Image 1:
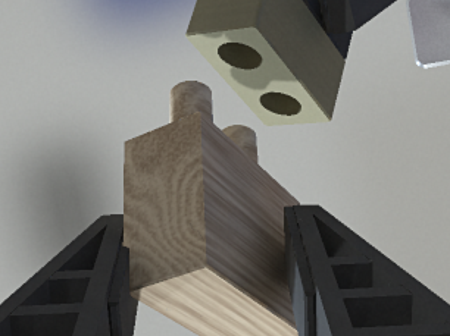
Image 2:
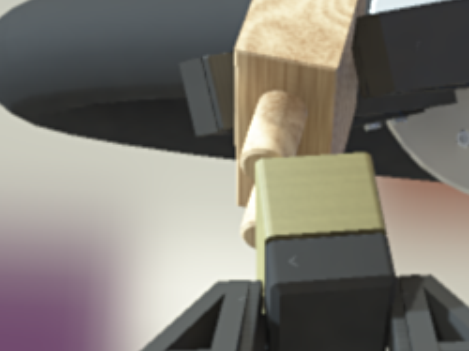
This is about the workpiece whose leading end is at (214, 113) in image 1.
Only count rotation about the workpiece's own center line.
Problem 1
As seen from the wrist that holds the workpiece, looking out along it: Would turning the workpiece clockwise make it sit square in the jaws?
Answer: yes

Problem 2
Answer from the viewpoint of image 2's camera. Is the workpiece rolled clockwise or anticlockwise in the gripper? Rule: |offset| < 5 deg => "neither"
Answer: clockwise

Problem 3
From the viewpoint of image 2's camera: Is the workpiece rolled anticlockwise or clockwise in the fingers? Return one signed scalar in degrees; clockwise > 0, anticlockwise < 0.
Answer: +30

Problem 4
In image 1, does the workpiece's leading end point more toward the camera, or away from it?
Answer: away

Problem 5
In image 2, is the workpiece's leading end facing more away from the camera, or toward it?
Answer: toward
